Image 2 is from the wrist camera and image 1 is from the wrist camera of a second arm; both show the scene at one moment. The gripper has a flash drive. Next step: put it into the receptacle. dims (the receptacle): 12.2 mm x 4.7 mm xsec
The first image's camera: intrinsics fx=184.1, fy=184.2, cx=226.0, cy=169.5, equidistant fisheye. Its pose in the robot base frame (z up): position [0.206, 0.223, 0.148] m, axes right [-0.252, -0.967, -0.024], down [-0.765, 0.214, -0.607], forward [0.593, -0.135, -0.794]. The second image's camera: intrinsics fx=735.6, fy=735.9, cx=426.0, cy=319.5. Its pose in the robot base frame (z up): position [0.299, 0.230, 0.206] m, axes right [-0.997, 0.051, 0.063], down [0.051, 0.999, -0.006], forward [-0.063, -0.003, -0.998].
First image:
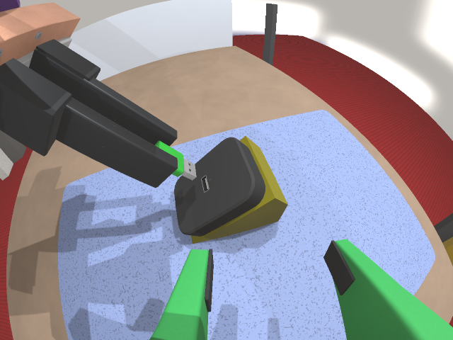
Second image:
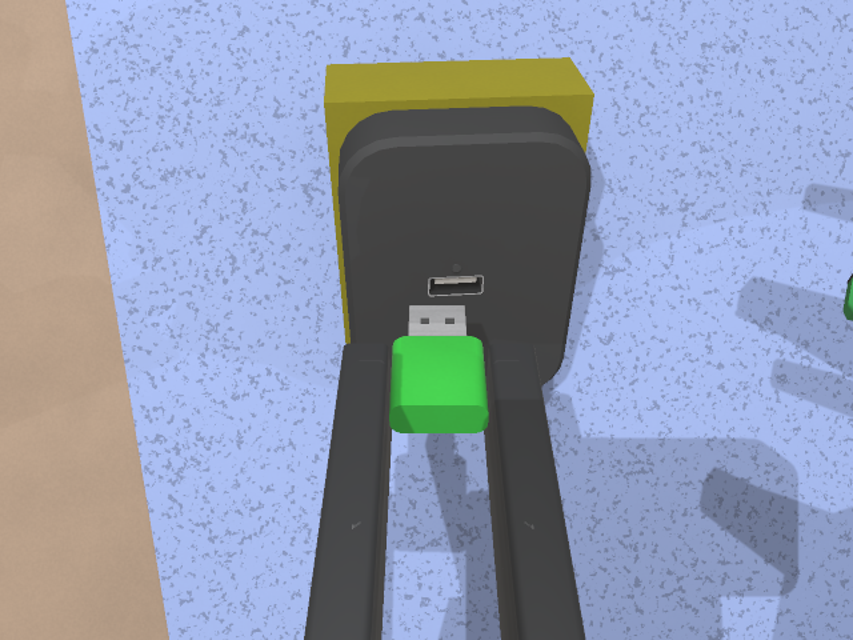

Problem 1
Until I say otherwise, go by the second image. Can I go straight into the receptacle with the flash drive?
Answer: No. Tilt the flash drive's rear end 4.6 deg right, pivoting on its tip. Move the flash drive 5 mm right and 2 mm to the far side. Then guide it straight in.
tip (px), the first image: [193, 172]
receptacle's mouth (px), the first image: [205, 183]
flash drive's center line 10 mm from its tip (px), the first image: [182, 166]
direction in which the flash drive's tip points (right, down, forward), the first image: [0.64, 0.40, 0.65]
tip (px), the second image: [436, 312]
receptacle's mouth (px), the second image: [455, 285]
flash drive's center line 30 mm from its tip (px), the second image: [438, 412]
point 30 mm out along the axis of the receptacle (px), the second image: [472, 375]
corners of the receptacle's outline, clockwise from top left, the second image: [429, 278], [482, 276], [481, 292], [429, 295]
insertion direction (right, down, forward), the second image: [-0.08, -0.63, 0.77]
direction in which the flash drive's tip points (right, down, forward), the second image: [0.00, -0.62, 0.78]
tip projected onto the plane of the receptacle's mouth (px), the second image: [432, 283]
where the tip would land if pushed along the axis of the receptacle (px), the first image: [204, 177]
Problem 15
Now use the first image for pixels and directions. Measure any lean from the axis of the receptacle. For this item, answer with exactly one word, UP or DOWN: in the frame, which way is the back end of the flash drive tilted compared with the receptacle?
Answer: UP
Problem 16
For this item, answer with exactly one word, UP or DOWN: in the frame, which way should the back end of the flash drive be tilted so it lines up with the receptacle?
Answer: DOWN
